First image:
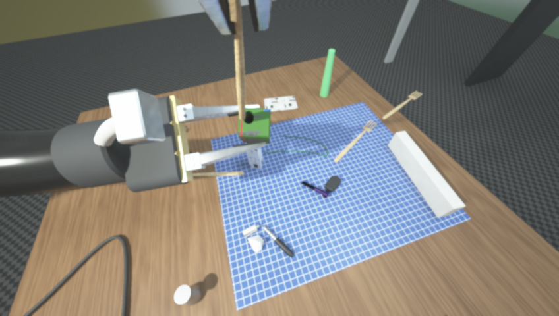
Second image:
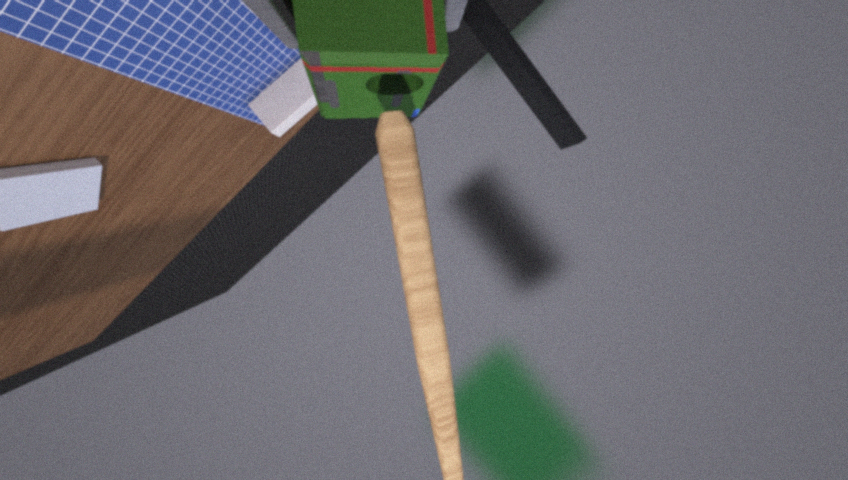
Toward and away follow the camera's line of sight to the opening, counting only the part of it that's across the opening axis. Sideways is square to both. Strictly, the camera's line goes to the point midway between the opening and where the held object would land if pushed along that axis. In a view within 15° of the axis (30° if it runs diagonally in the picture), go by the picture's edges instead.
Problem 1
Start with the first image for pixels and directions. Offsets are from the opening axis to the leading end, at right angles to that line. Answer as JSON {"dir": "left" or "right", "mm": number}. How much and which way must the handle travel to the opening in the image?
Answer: {"dir": "right", "mm": 6}
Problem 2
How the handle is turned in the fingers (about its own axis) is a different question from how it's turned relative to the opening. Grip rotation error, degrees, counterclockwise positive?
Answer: -12°
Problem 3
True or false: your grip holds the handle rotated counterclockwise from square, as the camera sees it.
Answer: False
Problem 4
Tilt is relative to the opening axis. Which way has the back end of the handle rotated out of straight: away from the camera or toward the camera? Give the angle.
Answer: Away from the camera, 2°
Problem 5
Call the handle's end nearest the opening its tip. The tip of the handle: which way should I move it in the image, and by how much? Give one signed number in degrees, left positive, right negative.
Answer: -8°
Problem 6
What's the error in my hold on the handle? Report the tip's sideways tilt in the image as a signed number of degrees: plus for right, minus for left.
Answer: -8°
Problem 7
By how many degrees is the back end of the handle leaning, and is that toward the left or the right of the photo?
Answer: 8°, toward the right.
